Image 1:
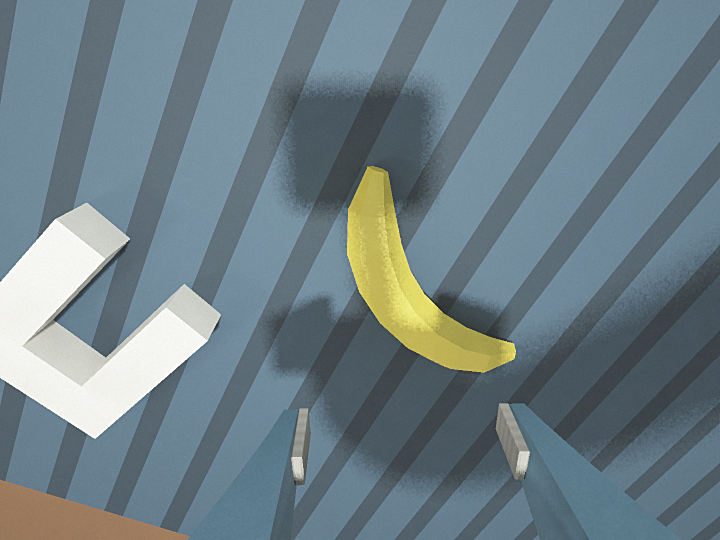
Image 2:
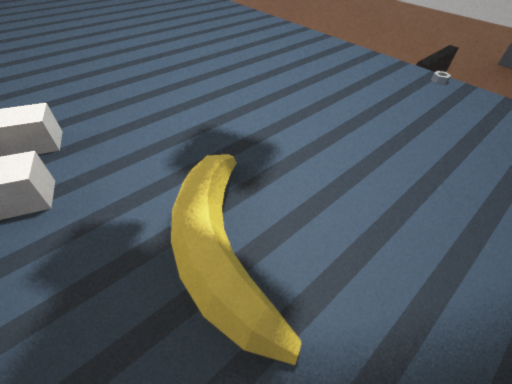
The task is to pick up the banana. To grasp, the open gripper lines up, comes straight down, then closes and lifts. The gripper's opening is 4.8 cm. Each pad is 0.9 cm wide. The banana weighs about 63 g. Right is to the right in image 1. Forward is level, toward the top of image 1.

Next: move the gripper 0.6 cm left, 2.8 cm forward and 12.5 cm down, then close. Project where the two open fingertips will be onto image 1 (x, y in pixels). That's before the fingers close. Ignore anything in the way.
(318, 188) and (418, 185)

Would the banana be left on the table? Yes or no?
Yes

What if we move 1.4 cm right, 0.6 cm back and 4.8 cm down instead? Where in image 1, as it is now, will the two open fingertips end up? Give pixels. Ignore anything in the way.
(361, 336) and (494, 333)

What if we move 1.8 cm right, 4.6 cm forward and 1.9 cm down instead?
(379, 226) and (569, 221)
